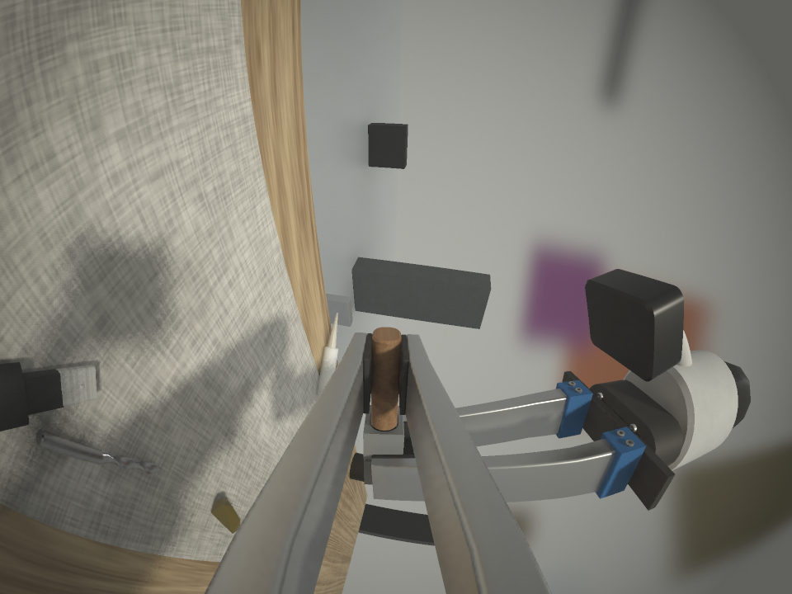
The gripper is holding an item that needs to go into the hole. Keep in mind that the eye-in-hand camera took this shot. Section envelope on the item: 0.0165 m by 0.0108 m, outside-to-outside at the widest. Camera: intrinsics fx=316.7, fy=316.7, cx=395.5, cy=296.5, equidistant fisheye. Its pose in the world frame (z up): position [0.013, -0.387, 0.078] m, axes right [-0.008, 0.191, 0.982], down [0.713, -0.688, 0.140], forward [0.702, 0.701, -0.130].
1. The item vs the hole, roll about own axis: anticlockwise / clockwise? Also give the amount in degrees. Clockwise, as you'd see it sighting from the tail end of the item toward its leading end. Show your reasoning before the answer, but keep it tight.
Across its leading end, its midline runs from [373, 419] to [395, 420]
Matched to the hole, that would run from [373, 419] to [395, 420]
So it's rolled about 0°
So: 0 degrees
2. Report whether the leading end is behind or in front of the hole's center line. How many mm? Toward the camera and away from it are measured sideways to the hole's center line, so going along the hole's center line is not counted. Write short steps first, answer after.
Leading end at [384, 419], hole at [384, 419]
Gap along the axis ≈ 1.5 mm
Pushed straight in, it lands at [384, 422]
Its miss has a component of 3.7 px toward the viewer
Scale that way ≈ 1.34 px/mm
Offset = 3.7 / 1.34 = 2.8 mm
So: in front, 2.8 mm
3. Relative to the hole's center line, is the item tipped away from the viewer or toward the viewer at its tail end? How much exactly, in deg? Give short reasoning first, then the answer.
Leading end at [384, 419]
30 mm back along its center line: [386, 356]
If it were straight, that would be at [386, 356]
The difference has a component of 0.1 px toward the viewer
At about 1.08 px/mm, that's 0.1 / 1.08 = 0.1 mm
Its tail end leans asin(0.1 / 30) = 0° that way
So: 0 degrees
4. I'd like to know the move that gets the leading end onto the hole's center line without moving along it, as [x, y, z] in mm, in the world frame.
[1.4, 2.3, -0.5]
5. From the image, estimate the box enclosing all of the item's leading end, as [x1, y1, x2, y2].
[372, 410, 395, 430]
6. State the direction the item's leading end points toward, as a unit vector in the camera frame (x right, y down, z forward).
[-0.04, 0.97, 0.24]
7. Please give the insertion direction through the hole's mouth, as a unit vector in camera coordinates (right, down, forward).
[-0.04, 0.97, 0.24]
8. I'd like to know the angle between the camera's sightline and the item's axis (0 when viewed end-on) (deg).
54 degrees
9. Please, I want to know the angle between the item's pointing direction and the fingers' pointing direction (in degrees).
93 degrees
